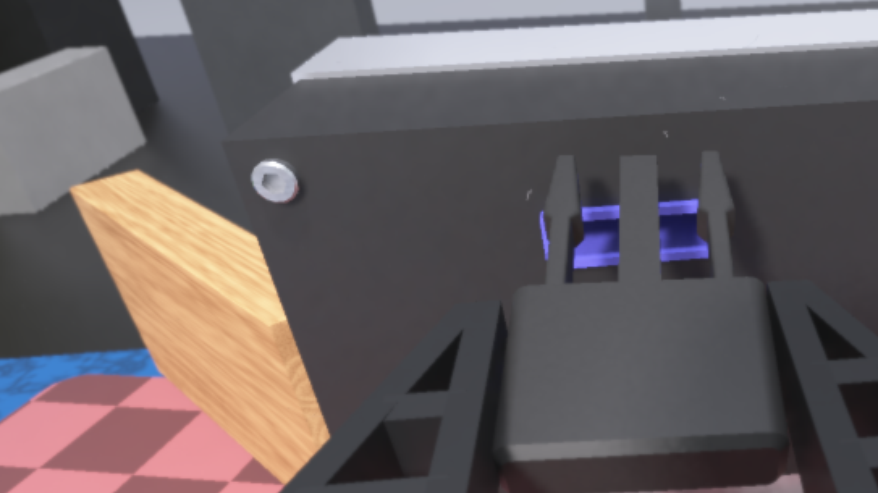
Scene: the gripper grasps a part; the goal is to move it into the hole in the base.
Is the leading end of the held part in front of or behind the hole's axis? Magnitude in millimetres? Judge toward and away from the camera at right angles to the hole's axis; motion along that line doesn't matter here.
In front, 12.6 mm
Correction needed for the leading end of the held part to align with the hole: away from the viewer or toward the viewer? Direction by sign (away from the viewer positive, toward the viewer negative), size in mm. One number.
12.6
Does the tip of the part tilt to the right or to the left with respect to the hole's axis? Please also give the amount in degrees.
Right, 3 deg
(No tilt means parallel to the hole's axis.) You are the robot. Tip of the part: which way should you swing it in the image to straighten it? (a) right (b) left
b
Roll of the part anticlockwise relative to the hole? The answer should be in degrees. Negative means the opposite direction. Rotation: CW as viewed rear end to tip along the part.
-1
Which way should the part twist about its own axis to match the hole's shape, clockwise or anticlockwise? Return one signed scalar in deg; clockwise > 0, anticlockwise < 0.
-1
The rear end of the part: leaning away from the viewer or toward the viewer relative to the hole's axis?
Away
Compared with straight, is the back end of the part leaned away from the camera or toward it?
Away from the camera
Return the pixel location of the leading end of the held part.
(639, 170)
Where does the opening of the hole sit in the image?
(634, 236)
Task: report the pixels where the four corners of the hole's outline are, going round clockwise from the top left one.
(549, 223), (714, 211), (715, 249), (555, 261)
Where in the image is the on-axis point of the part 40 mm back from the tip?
(642, 418)
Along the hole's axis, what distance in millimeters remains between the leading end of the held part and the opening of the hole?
7.5 mm
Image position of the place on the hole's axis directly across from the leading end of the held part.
(635, 259)
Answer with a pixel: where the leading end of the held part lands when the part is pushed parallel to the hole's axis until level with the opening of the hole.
(637, 151)
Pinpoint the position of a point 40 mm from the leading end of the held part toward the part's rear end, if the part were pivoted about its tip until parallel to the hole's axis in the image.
(655, 328)
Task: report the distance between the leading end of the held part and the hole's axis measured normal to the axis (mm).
12.7 mm
